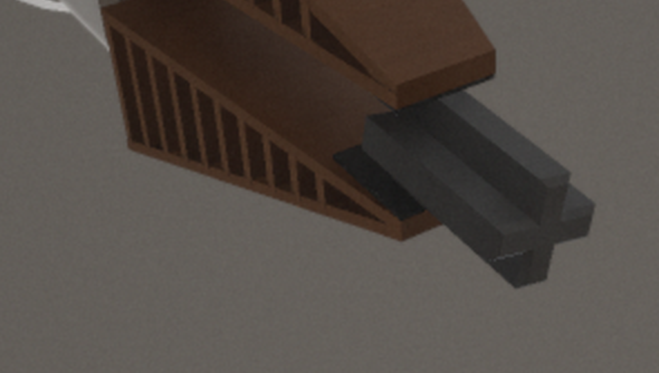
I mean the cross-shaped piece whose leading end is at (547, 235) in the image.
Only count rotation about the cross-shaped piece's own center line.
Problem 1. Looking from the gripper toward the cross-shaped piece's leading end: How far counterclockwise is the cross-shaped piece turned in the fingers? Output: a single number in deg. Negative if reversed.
+11
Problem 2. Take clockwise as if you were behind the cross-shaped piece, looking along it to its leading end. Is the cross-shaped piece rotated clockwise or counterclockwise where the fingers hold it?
counterclockwise
